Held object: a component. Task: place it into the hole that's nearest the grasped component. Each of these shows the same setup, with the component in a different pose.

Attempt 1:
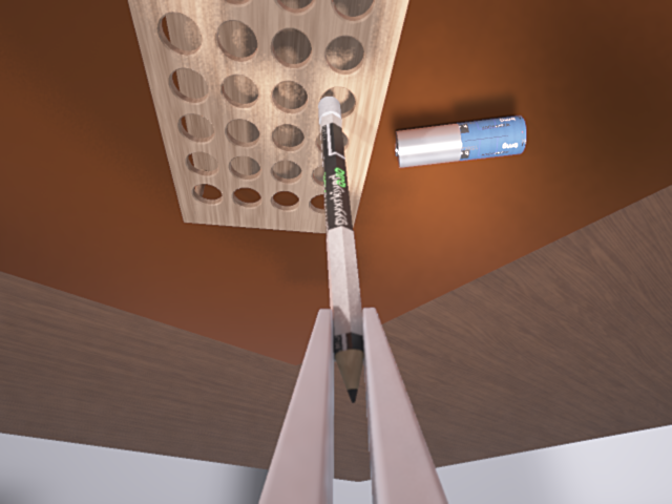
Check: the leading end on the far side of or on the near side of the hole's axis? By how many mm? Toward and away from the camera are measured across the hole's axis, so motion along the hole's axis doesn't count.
0 mm

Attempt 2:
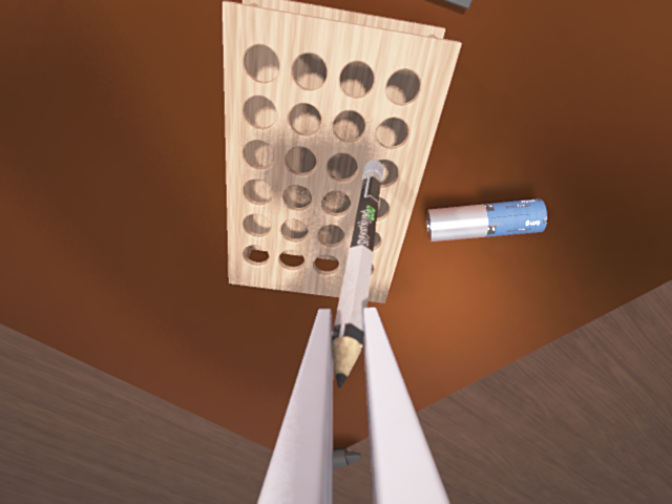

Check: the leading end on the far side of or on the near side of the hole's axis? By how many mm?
Near side, 6 mm

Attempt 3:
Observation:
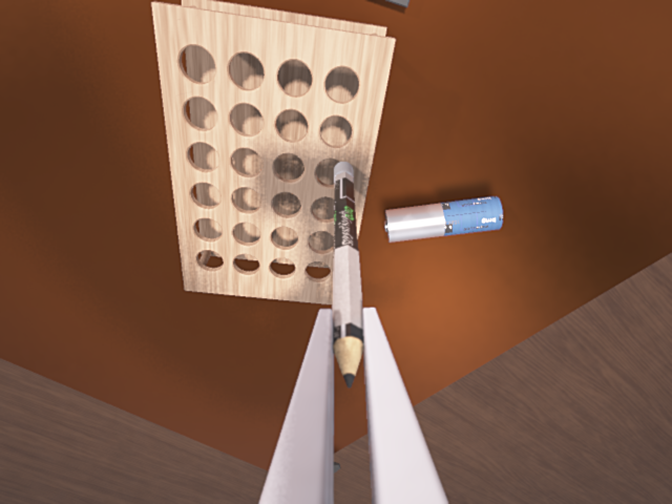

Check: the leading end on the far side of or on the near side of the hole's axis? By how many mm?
Near side, 3 mm

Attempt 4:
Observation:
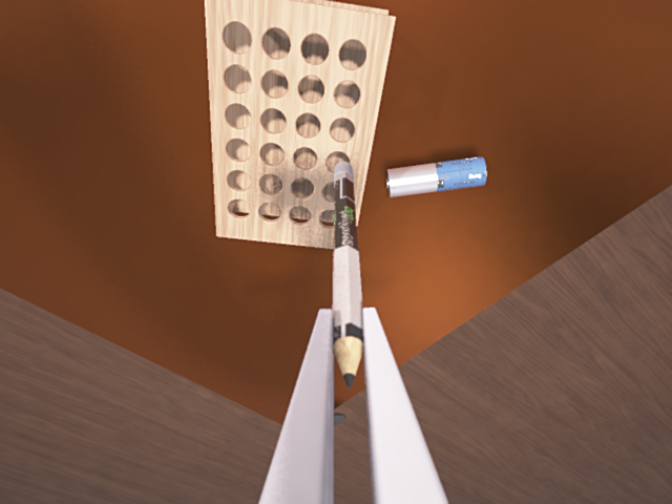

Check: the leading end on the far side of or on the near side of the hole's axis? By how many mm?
0 mm
